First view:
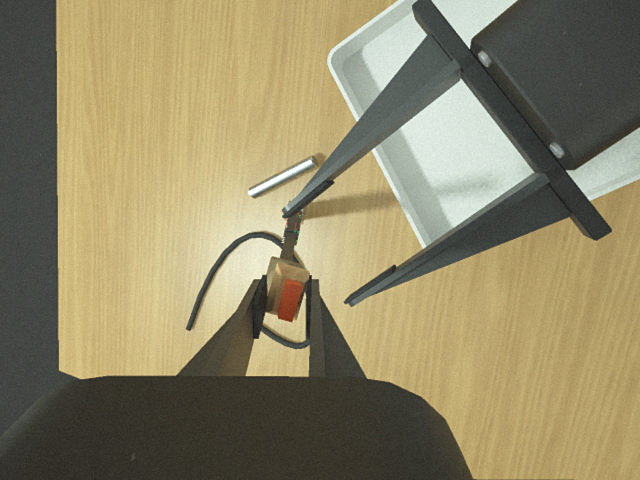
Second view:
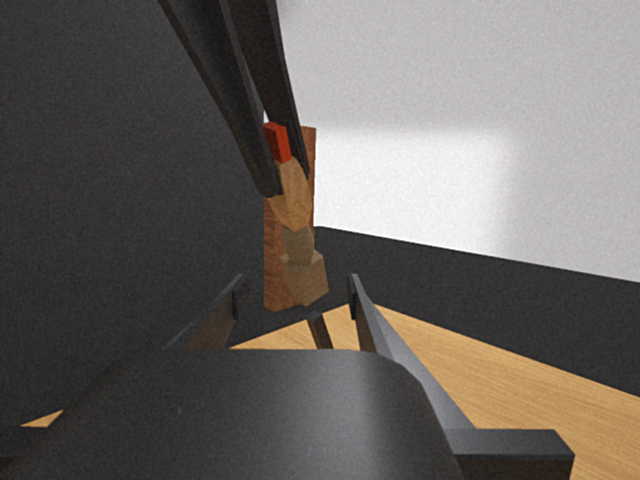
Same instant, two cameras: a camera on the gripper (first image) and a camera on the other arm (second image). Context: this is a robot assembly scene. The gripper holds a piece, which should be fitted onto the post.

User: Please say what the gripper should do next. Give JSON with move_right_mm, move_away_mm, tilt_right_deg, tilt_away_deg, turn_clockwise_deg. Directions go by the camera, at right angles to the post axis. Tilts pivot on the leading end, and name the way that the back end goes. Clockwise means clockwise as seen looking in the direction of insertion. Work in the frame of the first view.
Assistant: {"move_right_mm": -0.1, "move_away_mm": 4.2, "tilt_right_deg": -3, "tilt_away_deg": 16, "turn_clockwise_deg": -4}
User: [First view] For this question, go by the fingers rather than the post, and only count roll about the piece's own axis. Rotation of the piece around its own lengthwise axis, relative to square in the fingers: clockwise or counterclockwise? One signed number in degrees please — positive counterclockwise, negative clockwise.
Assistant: -16
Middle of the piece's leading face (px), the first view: (282, 275)
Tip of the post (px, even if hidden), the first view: (283, 271)
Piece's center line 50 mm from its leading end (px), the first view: (286, 288)
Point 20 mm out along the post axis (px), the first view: (279, 286)
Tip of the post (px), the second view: (313, 315)
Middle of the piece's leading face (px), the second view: (308, 291)
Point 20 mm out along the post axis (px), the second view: (302, 283)
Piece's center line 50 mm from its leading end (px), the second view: (290, 204)
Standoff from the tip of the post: 17.1 mm
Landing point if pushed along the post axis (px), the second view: (318, 318)
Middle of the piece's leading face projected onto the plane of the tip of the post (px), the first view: (284, 263)
